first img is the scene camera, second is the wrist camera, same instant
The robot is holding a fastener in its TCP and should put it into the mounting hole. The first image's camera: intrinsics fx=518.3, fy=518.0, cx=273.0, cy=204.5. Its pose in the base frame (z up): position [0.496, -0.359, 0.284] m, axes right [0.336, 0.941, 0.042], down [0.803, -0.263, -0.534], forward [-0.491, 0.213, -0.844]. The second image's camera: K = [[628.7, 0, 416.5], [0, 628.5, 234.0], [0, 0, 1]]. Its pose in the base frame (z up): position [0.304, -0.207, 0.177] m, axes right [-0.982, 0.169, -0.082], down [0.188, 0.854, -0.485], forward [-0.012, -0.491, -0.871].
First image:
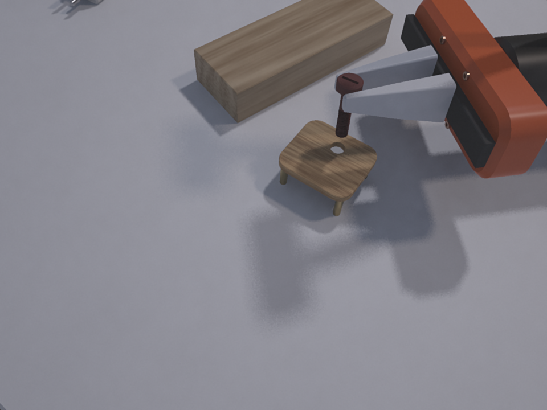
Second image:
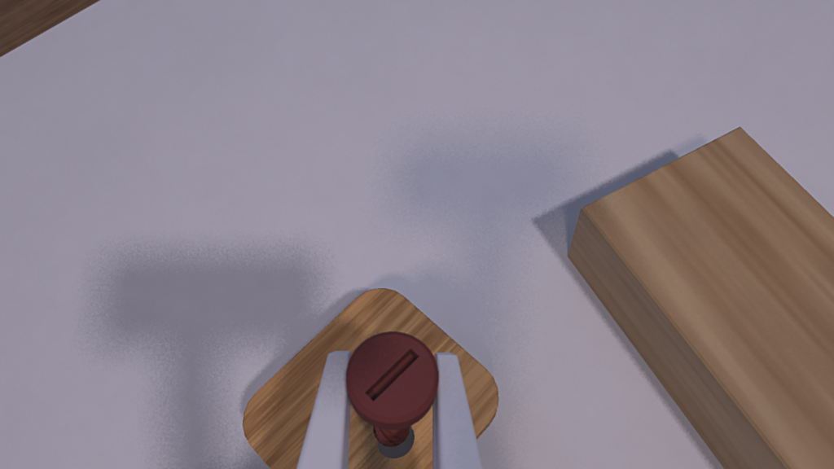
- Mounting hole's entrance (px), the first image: (337, 147)
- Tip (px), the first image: (341, 133)
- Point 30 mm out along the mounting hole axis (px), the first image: (345, 115)
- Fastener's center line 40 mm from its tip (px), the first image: (350, 81)
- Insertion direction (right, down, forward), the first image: [-0.04, 0.53, 0.84]
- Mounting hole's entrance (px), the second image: (394, 437)
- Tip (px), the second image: (391, 428)
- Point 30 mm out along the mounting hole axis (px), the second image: (377, 406)
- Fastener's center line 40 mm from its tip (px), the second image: (392, 375)
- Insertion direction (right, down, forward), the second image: [0.08, 0.48, 0.87]
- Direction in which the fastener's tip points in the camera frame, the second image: [-0.04, 0.49, 0.87]
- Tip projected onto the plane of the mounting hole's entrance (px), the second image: (397, 440)
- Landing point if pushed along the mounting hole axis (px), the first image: (338, 146)
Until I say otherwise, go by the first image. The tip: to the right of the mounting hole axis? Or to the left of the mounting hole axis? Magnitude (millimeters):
0 mm
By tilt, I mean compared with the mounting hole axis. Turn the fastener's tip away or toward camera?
away
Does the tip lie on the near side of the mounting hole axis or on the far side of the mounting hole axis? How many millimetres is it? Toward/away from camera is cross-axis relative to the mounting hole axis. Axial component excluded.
Far side, 1 mm
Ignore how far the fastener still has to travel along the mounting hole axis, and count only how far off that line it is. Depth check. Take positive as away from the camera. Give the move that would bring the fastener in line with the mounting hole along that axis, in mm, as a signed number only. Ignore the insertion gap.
-1
